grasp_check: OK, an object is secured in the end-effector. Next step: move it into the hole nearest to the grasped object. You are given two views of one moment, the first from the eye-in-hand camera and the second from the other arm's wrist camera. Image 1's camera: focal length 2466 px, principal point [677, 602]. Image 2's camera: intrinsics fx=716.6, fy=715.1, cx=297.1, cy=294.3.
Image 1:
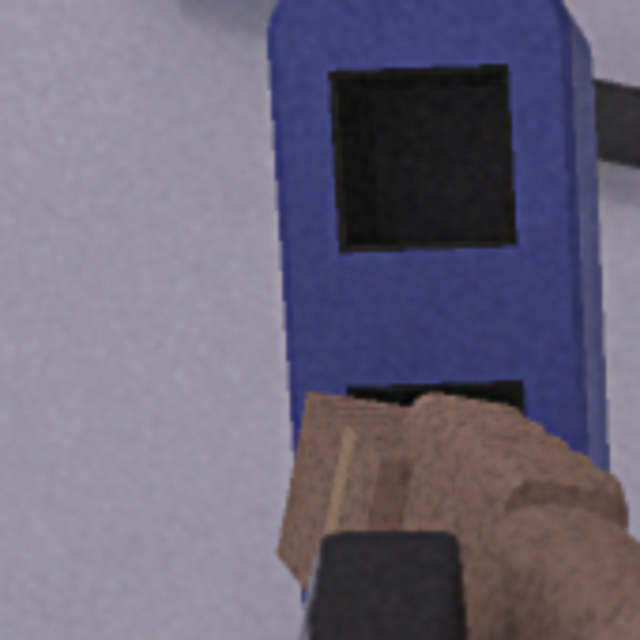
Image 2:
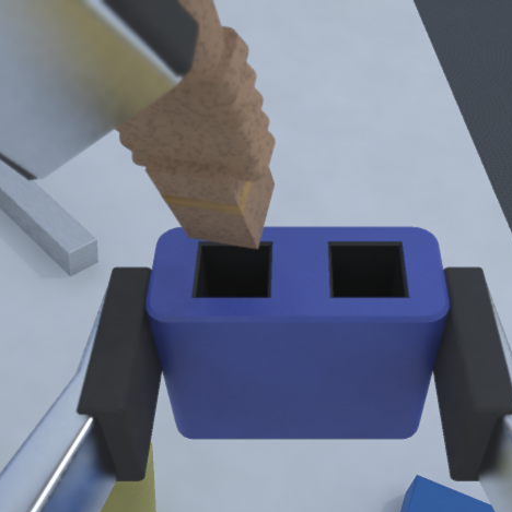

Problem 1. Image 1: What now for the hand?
Swing the object's back end 20° left and 7° up in the image, pivoting on its tip. Twist it 14° counterclockwise, as seen from its back end. Shift the object 4.2 mm right. Then slide it straight in.

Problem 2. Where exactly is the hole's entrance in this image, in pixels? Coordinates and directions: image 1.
[439, 471]

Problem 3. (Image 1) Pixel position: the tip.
[371, 483]

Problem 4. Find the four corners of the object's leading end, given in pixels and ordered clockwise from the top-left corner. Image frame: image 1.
[309, 393], [462, 419], [431, 570], [279, 549]

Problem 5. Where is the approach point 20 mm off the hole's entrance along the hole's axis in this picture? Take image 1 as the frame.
[411, 500]

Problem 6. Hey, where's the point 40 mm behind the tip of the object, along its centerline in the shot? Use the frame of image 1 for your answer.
[515, 621]

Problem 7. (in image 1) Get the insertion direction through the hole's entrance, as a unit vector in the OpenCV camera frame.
[0.01, -0.16, 0.99]

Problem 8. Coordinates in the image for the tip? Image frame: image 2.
[232, 212]

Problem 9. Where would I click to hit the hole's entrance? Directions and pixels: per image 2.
[233, 268]

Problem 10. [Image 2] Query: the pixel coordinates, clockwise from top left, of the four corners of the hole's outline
[201, 243], [269, 243], [267, 295], [195, 295]

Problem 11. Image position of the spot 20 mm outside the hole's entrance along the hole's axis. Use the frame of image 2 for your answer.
[225, 188]

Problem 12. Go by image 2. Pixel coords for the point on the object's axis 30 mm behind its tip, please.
[188, 117]

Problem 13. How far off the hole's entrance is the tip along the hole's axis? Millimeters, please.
10.5 mm

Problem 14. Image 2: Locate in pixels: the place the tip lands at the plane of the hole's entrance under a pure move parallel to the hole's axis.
[236, 252]

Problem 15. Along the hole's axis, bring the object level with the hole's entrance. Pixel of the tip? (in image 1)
[388, 469]

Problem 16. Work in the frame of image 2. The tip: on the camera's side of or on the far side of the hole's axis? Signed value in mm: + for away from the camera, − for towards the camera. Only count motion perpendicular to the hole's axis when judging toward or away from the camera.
4.1
